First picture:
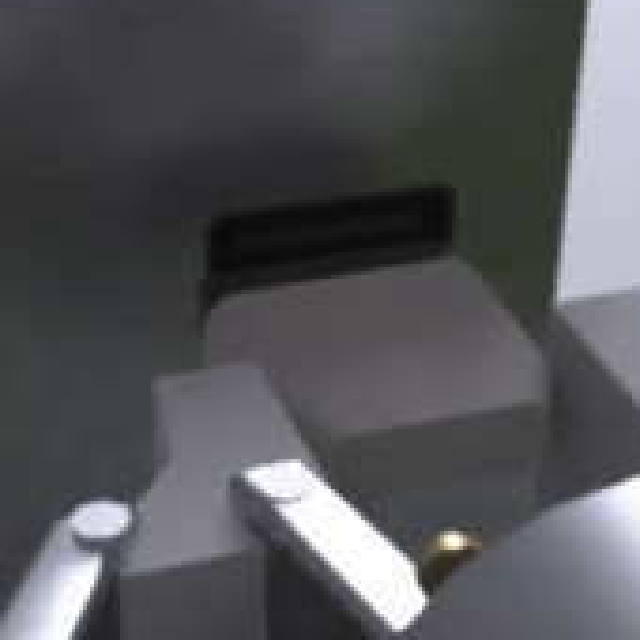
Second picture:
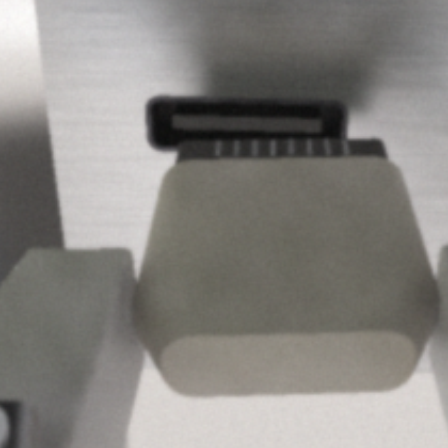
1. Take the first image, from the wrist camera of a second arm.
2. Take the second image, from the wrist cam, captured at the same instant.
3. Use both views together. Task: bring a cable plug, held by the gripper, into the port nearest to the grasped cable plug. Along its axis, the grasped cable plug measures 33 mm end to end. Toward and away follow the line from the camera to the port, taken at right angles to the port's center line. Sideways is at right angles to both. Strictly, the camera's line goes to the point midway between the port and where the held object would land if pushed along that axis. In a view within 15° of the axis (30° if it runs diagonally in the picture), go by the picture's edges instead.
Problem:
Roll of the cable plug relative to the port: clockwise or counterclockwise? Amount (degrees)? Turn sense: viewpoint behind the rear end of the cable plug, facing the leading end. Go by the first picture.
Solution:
2 degrees counterclockwise
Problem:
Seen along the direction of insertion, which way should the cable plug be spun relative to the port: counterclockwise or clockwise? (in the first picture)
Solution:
It should be spun clockwise.
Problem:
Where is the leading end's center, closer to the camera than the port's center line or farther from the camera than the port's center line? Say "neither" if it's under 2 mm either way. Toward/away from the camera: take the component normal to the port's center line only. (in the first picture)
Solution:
Closer
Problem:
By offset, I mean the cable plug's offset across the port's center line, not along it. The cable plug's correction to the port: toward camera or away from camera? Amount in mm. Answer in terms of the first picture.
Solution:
Away from camera, 3 mm.
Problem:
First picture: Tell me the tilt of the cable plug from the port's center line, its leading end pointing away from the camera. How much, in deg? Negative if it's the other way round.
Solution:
2
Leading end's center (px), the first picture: (319, 285)
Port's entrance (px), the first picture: (332, 235)
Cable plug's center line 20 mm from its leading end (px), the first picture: (387, 382)
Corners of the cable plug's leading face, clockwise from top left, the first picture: (196, 277), (438, 236), (437, 293), (199, 334)
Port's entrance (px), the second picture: (247, 126)
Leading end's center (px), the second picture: (282, 161)
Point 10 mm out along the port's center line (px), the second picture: (243, 162)
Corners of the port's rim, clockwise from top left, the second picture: (149, 100), (343, 105), (340, 151), (152, 146)
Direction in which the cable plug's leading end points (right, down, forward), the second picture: [-0.04, -0.48, 0.88]
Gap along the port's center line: 9 mm
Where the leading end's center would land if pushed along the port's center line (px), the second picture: (282, 127)
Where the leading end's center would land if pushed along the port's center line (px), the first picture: (288, 242)
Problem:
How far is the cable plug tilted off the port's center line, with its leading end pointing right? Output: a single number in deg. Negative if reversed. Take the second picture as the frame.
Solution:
-1
